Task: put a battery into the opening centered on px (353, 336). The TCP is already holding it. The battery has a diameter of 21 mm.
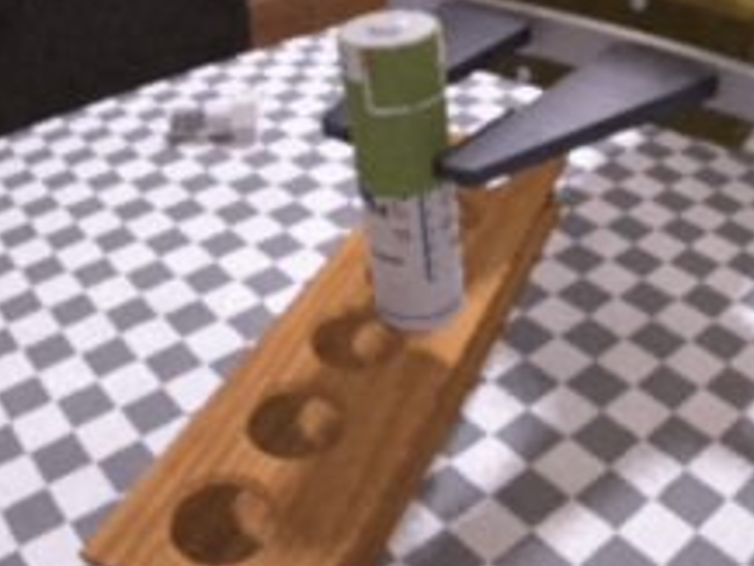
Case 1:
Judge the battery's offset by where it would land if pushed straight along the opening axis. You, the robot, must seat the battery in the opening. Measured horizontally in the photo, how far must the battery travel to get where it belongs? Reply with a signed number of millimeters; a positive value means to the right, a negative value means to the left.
-17 mm
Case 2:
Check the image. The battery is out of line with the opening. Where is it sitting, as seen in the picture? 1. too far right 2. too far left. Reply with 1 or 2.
1
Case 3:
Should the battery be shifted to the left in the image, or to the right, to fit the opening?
It should be shifted to the left.
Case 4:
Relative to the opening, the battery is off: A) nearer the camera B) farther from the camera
A
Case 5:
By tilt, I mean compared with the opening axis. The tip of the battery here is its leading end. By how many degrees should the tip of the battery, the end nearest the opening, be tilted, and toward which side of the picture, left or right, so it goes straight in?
6° to the left
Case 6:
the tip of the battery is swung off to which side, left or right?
right
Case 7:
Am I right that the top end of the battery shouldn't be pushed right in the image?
No
